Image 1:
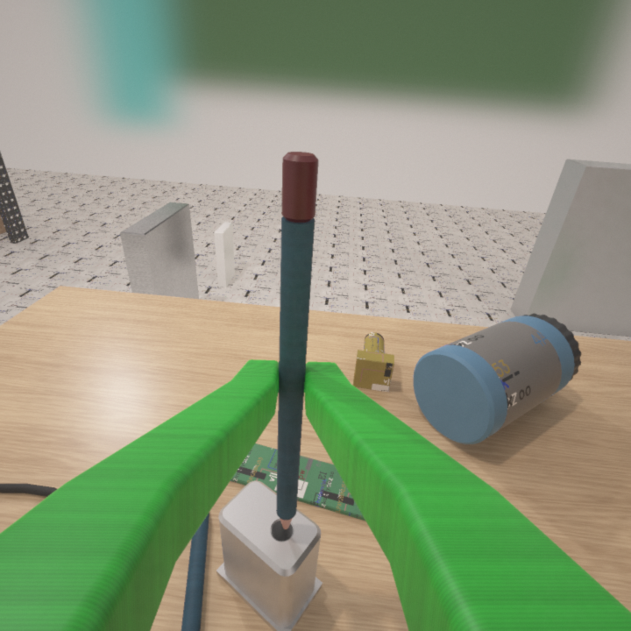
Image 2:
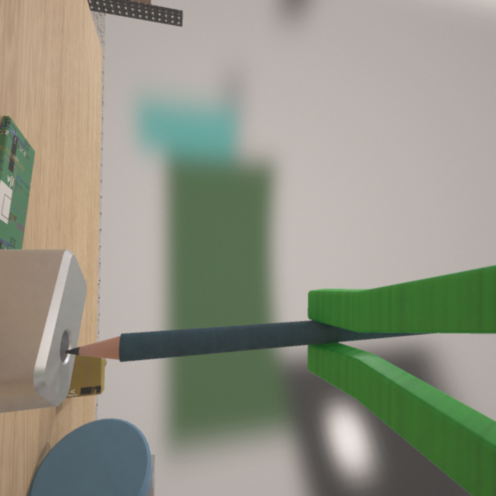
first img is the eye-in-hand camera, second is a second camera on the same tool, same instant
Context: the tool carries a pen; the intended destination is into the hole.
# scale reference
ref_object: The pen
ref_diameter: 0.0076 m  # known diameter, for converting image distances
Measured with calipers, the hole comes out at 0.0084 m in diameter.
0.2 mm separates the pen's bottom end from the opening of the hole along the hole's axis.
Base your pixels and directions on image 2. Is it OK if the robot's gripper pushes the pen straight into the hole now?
No. Shift the pen 1.5 mm toward the top of the picture. Then push it straight in.
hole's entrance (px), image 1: (282, 529)
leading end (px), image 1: (285, 531)
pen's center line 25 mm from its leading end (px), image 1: (287, 491)
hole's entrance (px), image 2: (66, 346)
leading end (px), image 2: (65, 352)
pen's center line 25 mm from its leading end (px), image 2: (163, 344)
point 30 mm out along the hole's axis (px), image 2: (180, 337)
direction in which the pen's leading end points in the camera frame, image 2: [-0.97, 0.00, -0.25]
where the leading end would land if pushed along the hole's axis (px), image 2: (65, 352)
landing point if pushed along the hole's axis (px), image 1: (285, 531)
